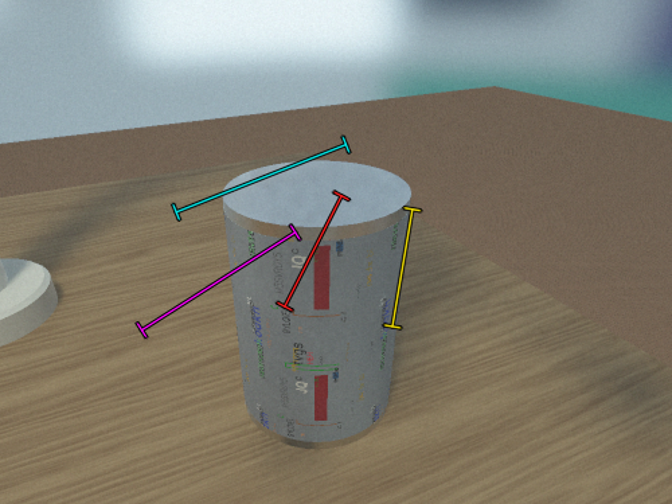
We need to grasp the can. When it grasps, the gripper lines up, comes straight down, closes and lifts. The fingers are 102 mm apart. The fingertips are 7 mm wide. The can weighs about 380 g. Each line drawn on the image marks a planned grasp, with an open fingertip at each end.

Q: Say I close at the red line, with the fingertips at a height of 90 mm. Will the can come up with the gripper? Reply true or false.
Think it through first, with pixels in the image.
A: Open fingertips: (284, 306) and (341, 196)
Way in: clear.
The fingers overlap it by 20 mm from their tips.
Width at the pads: 74 mm
Once gripped, the pads press on it head-on.
Weight: about 380 g
Center of mass: (316, 304), 3 mm horizontally from the middle of where it's gripped
The pads can hold that.
Answer: true
